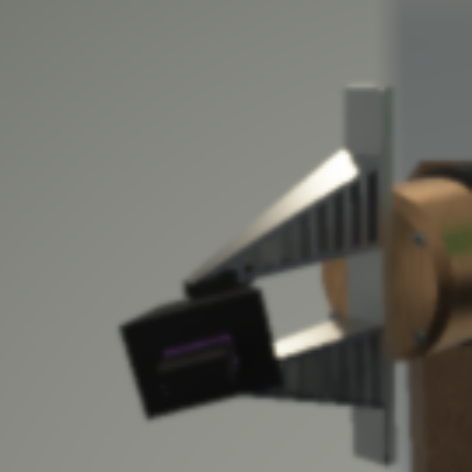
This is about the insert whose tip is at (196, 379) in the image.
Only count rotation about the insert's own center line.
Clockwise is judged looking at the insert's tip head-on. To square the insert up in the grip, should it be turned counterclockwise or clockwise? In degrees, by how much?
Clockwise, 9 degrees
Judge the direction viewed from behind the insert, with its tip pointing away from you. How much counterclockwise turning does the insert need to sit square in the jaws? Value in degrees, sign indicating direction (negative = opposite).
9
